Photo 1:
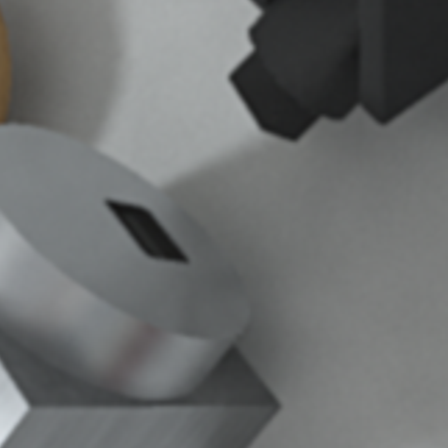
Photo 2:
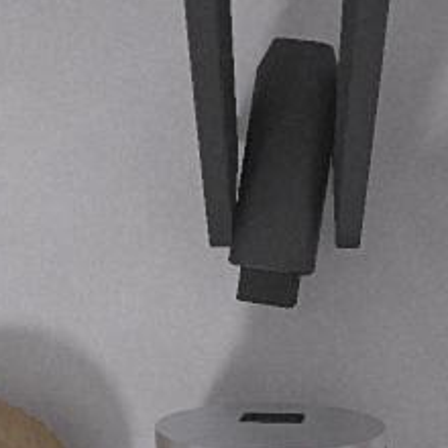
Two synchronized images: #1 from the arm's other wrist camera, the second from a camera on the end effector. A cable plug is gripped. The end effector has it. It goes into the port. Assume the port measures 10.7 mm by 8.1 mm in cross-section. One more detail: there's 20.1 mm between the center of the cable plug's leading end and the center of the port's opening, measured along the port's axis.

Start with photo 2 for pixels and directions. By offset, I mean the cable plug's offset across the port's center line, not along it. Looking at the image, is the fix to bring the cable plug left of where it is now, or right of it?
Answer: The fix is to bring it right.
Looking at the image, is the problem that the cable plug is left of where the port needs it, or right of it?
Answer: It's left of it.
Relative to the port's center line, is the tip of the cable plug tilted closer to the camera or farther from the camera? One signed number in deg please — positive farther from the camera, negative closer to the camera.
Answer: +1
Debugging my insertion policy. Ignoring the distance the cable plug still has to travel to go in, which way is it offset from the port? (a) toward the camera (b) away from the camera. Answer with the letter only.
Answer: b
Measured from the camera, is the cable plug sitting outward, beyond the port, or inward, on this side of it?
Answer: Outward
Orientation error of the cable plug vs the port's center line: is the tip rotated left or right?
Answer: Left
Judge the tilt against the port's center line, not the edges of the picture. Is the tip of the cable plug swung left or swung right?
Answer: It's swung left.
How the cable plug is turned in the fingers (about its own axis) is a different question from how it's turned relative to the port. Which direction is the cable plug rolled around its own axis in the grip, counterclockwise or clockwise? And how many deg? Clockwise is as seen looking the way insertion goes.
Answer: 8° clockwise
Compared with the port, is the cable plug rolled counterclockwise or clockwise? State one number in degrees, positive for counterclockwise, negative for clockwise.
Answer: -3
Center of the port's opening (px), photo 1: [146, 231]
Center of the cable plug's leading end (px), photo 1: [261, 110]
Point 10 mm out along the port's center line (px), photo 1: [192, 171]
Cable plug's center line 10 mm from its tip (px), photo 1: [313, 56]
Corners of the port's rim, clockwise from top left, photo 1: [103, 200], [146, 208], [189, 262], [147, 256]
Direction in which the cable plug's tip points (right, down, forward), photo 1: [-0.69, 0.68, 0.25]
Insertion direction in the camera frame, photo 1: [-0.61, 0.77, 0.18]
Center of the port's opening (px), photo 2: [272, 418]
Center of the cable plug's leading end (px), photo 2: [266, 303]
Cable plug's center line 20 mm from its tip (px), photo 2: [282, 195]
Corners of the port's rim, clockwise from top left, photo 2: [246, 412], [303, 414], [300, 423], [239, 421]
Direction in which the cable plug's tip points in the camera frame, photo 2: [-0.14, 0.99, 0.04]
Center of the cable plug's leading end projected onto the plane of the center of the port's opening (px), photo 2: [266, 411]
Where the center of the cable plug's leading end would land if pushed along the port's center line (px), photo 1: [170, 227]
